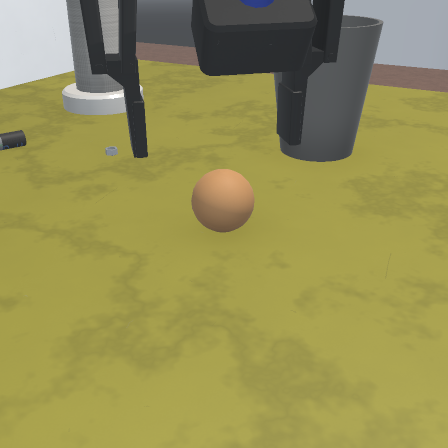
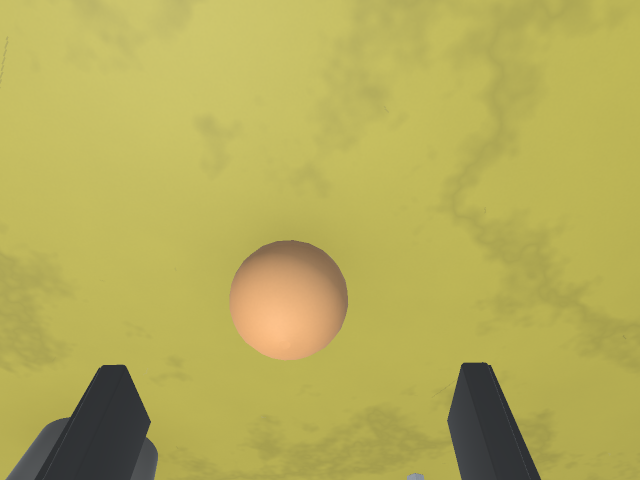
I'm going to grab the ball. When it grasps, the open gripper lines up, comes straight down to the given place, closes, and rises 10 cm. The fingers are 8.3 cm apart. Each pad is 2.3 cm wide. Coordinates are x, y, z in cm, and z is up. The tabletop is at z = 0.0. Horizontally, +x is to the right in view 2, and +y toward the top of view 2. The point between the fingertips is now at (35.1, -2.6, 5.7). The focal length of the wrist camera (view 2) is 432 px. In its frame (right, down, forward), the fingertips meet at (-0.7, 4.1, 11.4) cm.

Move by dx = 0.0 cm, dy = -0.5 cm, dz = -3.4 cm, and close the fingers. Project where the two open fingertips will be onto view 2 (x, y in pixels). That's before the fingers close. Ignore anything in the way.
(178, 316) and (426, 314)

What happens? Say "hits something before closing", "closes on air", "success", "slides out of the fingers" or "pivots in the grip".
success
